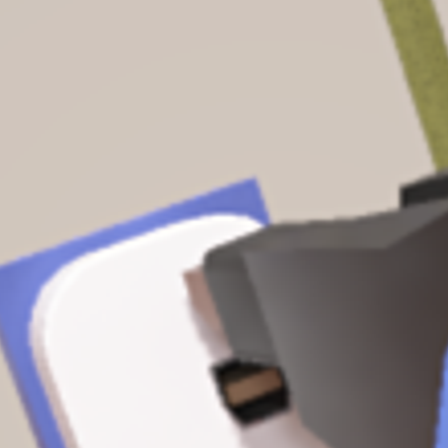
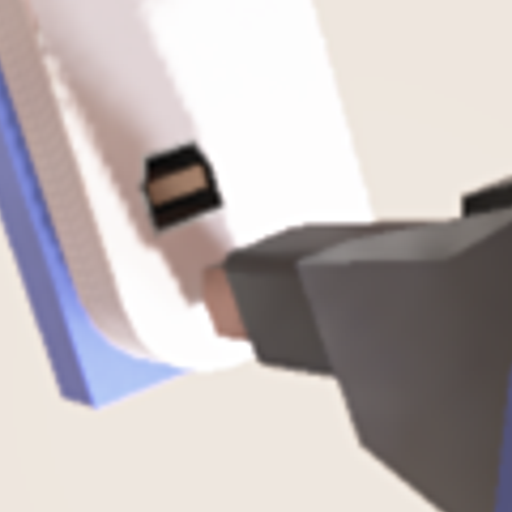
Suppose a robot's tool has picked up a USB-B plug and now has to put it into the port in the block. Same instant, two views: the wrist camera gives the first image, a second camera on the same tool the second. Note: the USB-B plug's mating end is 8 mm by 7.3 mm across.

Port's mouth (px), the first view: (255, 386)
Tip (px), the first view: (223, 289)
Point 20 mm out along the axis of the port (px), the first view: (307, 397)
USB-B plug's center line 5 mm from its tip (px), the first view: (237, 290)
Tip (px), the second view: (236, 291)
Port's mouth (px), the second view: (180, 184)
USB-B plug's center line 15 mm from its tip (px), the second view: (295, 296)
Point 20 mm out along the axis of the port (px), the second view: (267, 182)
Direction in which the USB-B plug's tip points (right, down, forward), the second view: [-0.43, -0.08, 0.90]
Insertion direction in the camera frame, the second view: [-0.49, -0.10, 0.87]
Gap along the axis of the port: 3.9 mm
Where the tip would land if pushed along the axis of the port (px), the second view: (220, 290)
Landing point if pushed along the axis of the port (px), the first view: (214, 290)
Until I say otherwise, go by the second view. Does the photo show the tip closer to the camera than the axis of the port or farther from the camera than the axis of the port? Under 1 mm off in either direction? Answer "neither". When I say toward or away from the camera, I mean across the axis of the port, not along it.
Farther
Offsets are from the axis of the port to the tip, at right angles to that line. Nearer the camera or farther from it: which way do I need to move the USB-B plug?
Nearer the camera.
